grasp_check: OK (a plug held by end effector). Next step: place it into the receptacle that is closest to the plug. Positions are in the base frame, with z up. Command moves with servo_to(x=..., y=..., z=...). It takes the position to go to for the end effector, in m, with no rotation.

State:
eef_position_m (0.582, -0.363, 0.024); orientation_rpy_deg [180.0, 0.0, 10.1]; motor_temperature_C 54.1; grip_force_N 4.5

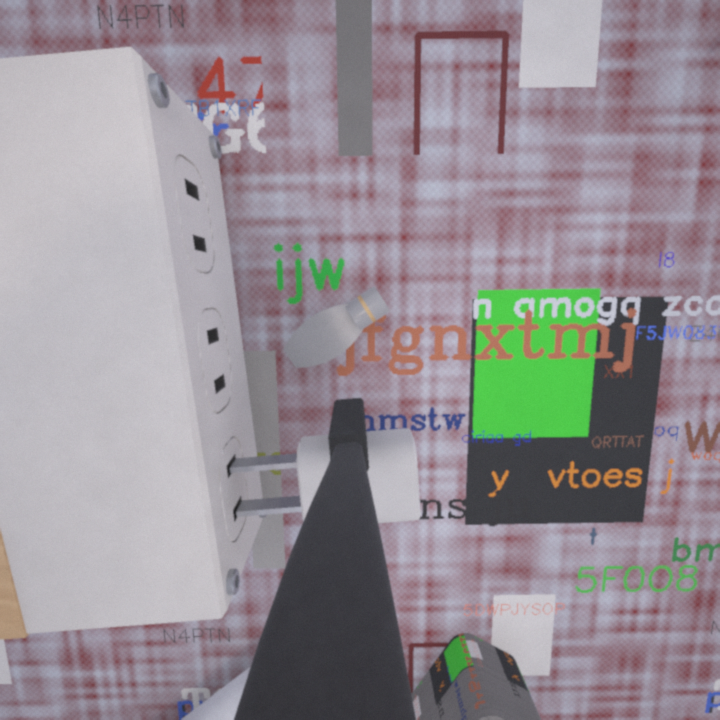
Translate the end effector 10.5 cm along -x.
servo_to(x=0.477, y=-0.363, z=0.024)
